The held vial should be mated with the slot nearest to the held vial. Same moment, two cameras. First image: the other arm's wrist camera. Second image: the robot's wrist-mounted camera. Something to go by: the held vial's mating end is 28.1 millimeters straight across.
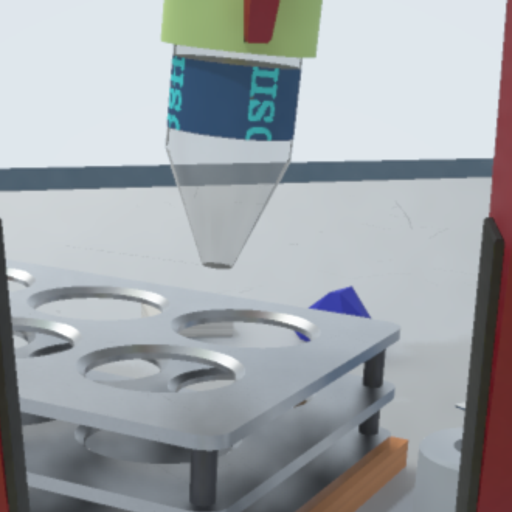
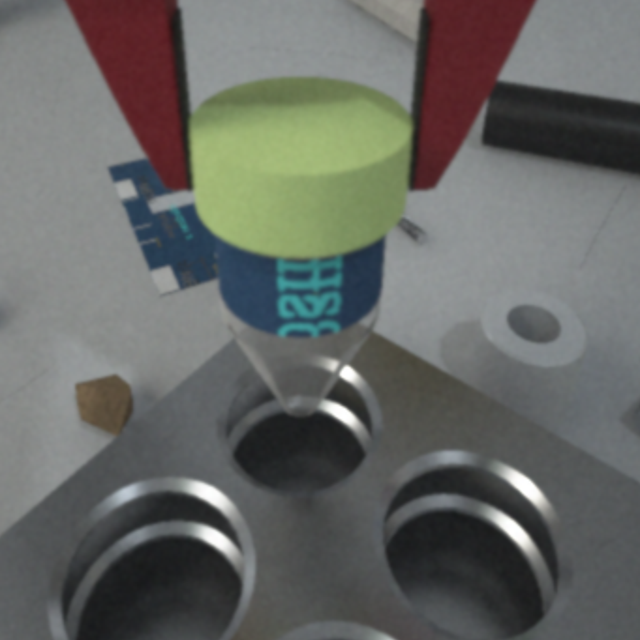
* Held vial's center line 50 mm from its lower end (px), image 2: (300, 179)
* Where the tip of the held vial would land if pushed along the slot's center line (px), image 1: (214, 328)
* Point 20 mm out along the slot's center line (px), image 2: (299, 352)
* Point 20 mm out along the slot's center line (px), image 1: (249, 242)
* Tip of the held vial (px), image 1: (217, 265)
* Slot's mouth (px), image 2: (299, 418)
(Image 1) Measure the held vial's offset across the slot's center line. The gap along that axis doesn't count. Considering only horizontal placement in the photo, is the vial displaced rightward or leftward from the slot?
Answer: It's displaced leftward.
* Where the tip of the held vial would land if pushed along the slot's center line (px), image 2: (300, 449)
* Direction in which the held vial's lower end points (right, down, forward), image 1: [-0.10, 0.94, 0.33]
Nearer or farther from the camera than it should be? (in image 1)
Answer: nearer
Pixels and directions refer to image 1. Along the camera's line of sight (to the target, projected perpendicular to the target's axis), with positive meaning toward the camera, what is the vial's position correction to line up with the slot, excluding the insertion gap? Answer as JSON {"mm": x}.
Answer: {"mm": -1.9}
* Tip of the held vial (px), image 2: (300, 401)
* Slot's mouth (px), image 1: (245, 327)
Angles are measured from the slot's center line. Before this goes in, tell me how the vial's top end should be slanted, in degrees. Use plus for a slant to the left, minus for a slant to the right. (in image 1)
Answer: +3°
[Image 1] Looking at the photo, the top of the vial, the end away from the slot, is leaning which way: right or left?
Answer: right
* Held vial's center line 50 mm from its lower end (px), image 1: (239, 36)
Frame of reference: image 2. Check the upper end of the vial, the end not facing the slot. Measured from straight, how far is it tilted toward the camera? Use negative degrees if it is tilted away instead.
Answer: -3°
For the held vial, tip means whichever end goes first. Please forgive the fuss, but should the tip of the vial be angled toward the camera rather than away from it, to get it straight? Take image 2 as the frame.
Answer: No
